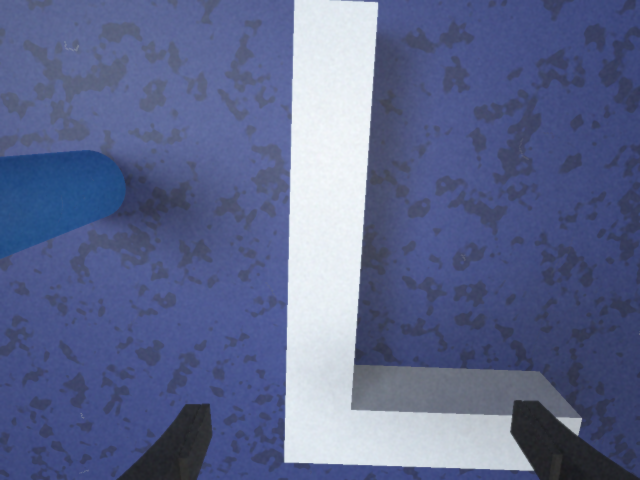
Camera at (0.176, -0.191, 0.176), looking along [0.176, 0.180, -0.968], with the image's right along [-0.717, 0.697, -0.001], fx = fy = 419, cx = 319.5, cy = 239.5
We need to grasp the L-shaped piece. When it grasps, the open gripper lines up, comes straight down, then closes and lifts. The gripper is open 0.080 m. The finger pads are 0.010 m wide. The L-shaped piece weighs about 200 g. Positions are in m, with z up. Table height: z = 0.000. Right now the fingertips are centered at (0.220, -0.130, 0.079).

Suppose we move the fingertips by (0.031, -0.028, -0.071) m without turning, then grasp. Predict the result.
A finger hits the L-shaped piece on the way in.
